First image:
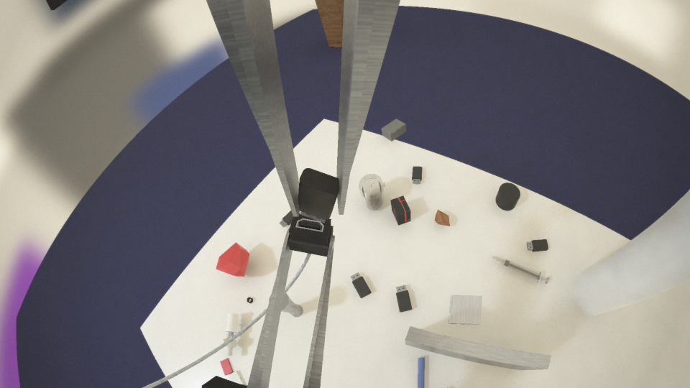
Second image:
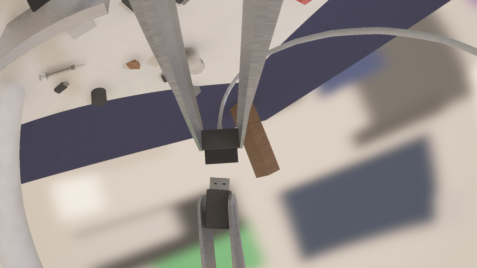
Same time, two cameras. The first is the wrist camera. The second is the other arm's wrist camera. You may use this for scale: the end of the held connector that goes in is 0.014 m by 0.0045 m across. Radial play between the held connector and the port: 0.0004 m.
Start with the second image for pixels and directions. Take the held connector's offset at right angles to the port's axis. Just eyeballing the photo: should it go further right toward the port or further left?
It should go further right.

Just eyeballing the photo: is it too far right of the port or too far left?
It's too far left.

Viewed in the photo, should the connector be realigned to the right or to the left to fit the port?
Right

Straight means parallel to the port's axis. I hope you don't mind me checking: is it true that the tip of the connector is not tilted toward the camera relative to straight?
Yes

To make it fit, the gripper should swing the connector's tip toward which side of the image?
Left

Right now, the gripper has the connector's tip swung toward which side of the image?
Right
